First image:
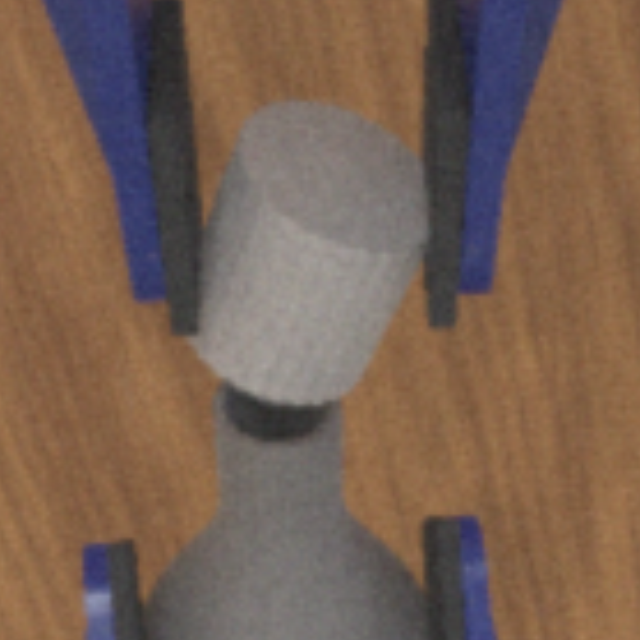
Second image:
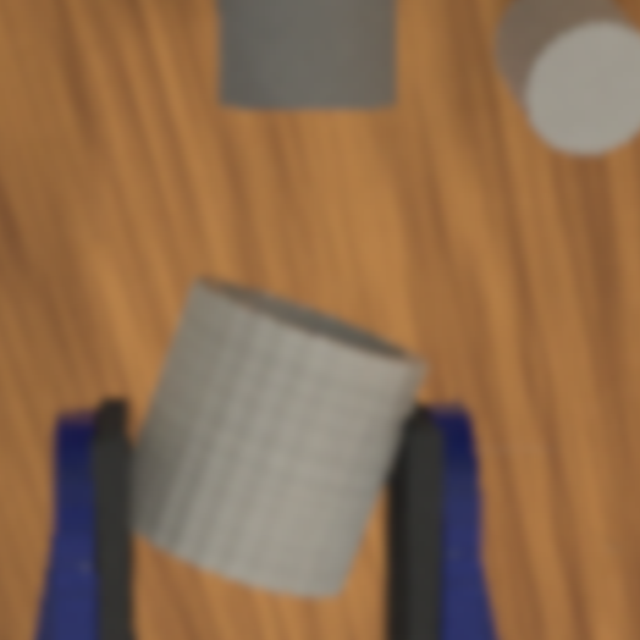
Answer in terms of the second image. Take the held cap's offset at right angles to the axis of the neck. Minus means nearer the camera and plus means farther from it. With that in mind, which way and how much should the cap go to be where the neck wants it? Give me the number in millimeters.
+6 mm
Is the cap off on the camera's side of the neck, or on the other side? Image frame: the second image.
the camera's side
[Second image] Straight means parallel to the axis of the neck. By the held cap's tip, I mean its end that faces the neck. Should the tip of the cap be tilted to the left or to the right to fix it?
The tip should be tilted to the left.
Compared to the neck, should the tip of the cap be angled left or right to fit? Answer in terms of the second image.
Left.
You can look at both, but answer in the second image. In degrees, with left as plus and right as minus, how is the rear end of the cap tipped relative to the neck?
+20°
